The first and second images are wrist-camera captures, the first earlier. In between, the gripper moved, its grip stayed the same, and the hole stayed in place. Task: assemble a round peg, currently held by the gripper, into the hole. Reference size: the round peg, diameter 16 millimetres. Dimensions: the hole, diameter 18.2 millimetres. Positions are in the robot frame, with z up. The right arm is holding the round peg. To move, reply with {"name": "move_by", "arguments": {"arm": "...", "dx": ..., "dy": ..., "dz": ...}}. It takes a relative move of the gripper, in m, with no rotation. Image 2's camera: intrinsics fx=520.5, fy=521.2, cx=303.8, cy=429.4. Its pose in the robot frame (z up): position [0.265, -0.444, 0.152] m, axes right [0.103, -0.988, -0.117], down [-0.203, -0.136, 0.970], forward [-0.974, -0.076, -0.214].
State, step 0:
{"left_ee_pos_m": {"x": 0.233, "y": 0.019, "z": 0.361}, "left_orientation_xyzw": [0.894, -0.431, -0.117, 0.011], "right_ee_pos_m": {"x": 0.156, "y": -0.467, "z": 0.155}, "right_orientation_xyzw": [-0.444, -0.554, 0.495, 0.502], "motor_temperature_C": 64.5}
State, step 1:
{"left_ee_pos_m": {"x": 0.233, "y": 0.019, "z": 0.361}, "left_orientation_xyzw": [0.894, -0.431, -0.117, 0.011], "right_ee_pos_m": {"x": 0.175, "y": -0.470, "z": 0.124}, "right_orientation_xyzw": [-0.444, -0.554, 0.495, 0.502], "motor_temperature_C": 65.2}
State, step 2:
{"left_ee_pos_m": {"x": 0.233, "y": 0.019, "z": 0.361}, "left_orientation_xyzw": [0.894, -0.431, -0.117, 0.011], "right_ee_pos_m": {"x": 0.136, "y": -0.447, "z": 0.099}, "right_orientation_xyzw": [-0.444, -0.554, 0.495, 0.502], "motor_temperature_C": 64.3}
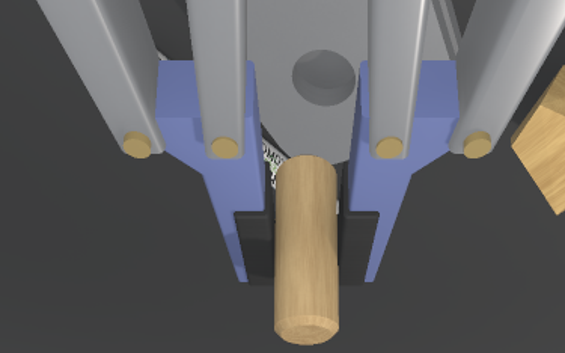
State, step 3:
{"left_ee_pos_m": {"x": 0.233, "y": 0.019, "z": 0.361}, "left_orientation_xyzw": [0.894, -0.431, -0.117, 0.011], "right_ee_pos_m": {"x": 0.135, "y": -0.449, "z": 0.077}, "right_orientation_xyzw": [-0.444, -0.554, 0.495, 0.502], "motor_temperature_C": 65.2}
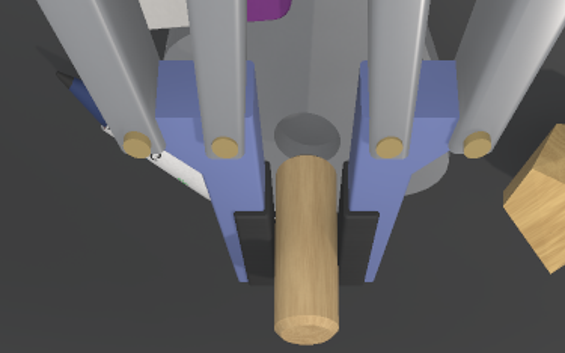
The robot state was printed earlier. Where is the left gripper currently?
{"x": 0.233, "y": 0.019, "z": 0.361}
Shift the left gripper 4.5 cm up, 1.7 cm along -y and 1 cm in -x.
{"name": "move_by", "arguments": {"arm": "left", "dx": -0.010, "dy": -0.017, "dz": 0.045}}
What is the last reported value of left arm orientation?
[0.894, -0.431, -0.117, 0.011]
